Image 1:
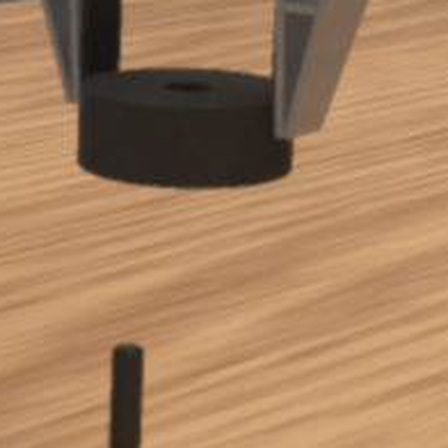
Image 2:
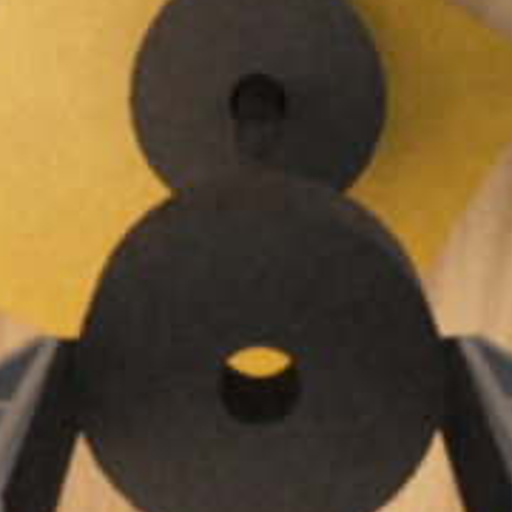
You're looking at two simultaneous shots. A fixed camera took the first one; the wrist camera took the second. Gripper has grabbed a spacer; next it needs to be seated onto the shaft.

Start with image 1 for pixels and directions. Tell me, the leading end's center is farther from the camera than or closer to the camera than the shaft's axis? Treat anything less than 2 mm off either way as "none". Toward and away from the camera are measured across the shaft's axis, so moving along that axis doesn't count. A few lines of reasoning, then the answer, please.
Image 1: leading end at [184, 165], shaft at [128, 346]
Image 2: leading end at [259, 339], shaft at [258, 143]
Let g be the gap along the axis, d the offset away from image 1's camera, and s the offset to the right in image 1
s ≈ 9.0 mm
In image 1 it looks 33.5 mm out along the axis: 0.96 g + 0.28 d = 33.5
In image 2 it looks 22.4 mm out along the axis: 0.21 g + 0.82 d + 0.54 s = 22.4
Solving: g = 31.0 mm, d = 13.5 mm
=> Farther
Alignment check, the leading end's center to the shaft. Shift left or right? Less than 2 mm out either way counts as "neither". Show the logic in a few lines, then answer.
Leading end at [184, 165], shaft at [128, 346]
Gap along the axis ≈ 30.9 mm
Pushed straight on, it lands at [177, 327]
Its miss has a component of 48.3 px right
Scale that way ≈ 5.39 px/mm
Offset = 48.3 / 5.39 = 9.0 mm
=> Left
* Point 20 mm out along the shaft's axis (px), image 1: [132, 239]
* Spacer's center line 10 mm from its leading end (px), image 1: [186, 111]
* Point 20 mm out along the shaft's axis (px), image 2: [258, 179]
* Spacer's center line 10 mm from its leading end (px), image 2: [259, 371]
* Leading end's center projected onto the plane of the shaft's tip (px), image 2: [258, 261]
